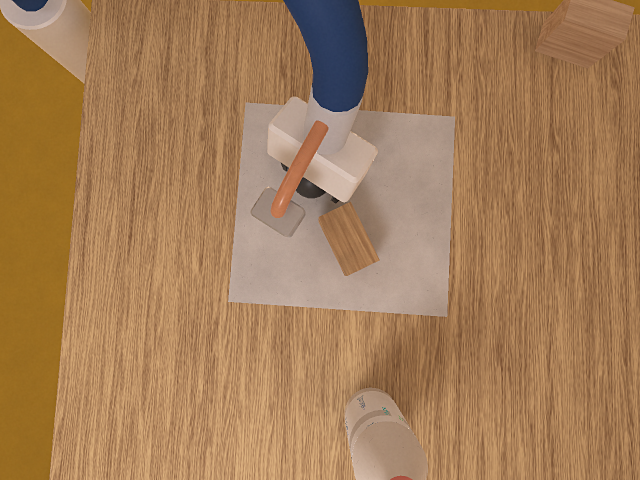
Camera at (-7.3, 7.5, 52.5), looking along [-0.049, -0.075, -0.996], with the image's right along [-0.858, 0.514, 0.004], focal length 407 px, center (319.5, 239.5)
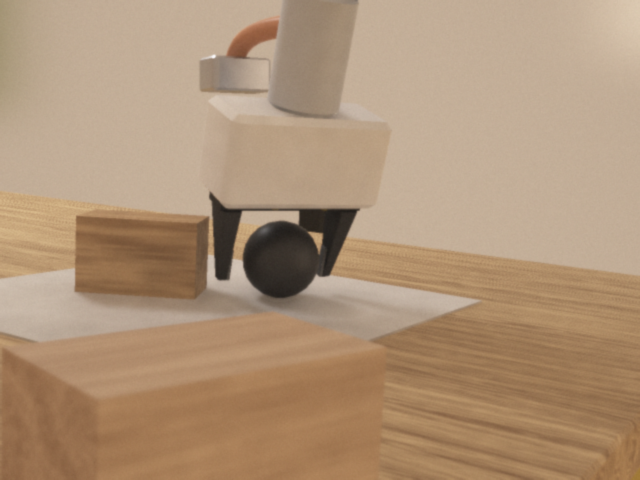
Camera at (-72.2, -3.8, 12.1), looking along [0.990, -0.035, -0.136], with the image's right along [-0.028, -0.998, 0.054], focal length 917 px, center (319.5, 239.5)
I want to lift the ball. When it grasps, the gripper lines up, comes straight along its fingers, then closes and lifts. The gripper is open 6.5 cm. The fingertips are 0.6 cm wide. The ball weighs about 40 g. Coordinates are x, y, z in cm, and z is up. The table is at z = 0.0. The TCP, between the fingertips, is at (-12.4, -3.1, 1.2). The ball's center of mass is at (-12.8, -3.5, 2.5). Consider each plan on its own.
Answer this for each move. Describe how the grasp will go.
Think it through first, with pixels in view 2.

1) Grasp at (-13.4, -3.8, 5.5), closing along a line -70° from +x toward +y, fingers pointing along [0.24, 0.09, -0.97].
Open fingertips: (240, 214) and (335, 216)
Their height above the table: 5.5 cm
Way in: clear.
Between the pads: nothing. They close 0.5 cm short of it.
Answer: The fingers miss it, and close on air.

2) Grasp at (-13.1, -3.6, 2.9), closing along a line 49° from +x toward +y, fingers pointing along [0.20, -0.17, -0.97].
Open fingertips: (247, 247) and (321, 261)
Their height above the table: 2.9 cm
Way in: clear.
The fingers overlap it by 2.1 cm from their tips.
Width at the pads: 4.9 cm
Once gripped, the pads press on it about 10° from head-on.
Weight: about 40 g
Center of mass: (280, 259)
The pads can hold that.
Answer: It's held firmly, and lifts cleanly.
